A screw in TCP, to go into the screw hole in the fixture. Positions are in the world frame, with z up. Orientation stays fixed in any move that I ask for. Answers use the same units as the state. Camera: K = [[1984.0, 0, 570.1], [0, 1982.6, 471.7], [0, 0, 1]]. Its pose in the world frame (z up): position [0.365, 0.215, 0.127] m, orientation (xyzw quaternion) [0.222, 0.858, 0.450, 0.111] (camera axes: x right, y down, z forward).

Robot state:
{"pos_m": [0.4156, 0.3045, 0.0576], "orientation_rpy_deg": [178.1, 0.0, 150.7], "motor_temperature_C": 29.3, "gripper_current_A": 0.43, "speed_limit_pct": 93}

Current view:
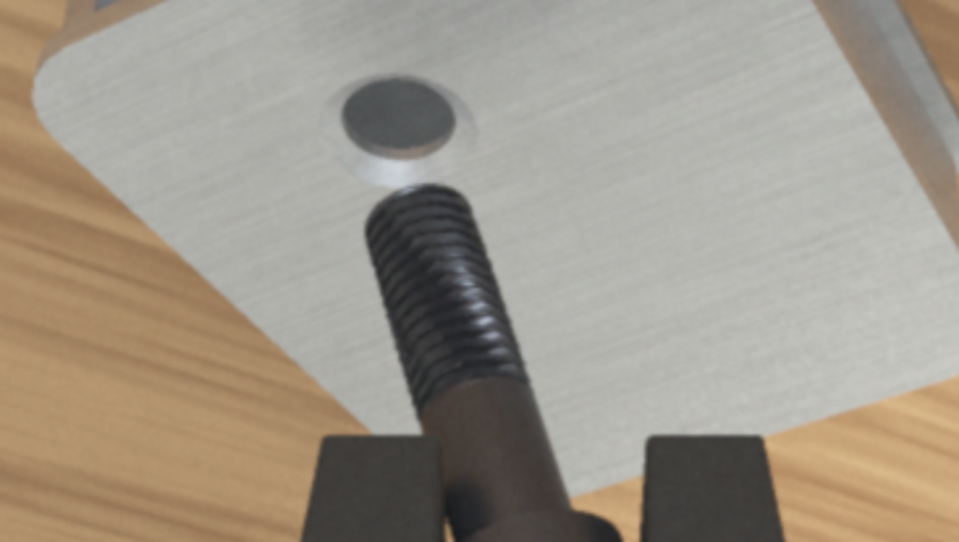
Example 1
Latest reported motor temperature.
29.3 C
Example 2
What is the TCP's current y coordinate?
0.3045 m
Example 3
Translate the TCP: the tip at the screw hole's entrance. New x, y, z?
[0.4184, 0.3055, 0.0469]
